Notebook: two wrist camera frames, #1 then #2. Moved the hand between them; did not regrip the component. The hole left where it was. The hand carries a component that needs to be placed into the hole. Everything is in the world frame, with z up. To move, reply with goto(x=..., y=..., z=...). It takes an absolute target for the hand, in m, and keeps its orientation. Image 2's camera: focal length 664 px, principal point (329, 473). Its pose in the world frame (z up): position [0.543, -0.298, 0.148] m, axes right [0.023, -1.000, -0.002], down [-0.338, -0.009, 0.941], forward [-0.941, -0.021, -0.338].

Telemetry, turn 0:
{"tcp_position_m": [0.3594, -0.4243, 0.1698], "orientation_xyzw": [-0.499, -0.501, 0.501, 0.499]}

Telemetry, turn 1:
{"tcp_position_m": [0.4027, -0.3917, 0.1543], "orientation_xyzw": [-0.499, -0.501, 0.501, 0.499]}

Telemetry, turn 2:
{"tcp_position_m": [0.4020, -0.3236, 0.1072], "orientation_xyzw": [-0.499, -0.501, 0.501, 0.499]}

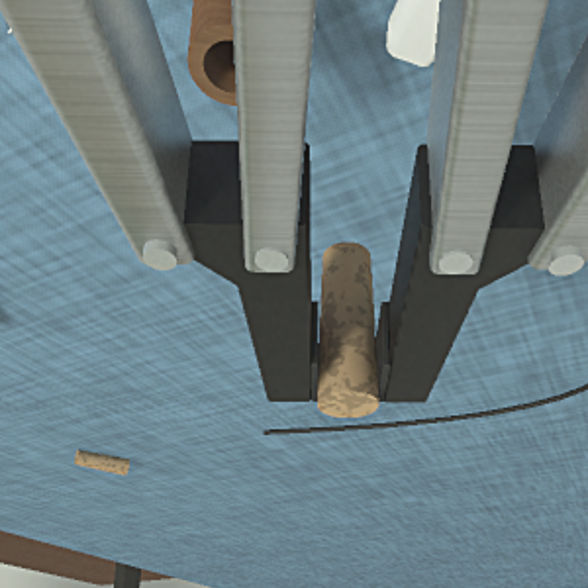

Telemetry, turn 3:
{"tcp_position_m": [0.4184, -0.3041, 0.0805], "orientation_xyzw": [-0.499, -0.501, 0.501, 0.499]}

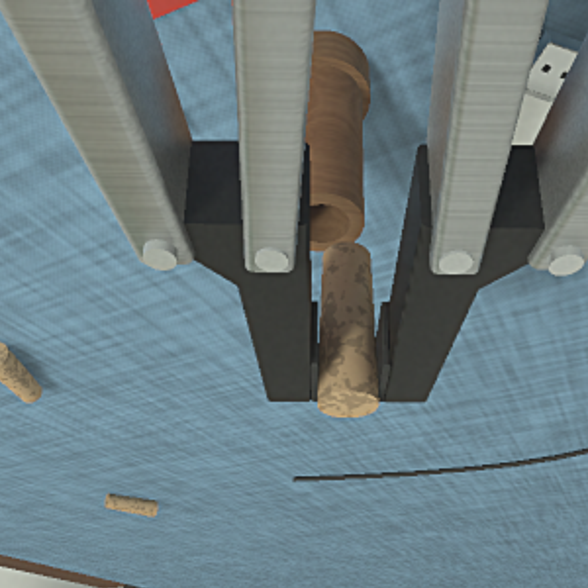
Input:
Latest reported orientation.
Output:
[-0.499, -0.501, 0.501, 0.499]

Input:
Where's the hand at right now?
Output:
[0.4184, -0.3041, 0.0805]

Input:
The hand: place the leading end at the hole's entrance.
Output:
goto(x=0.4184, y=-0.2986, z=0.0716)
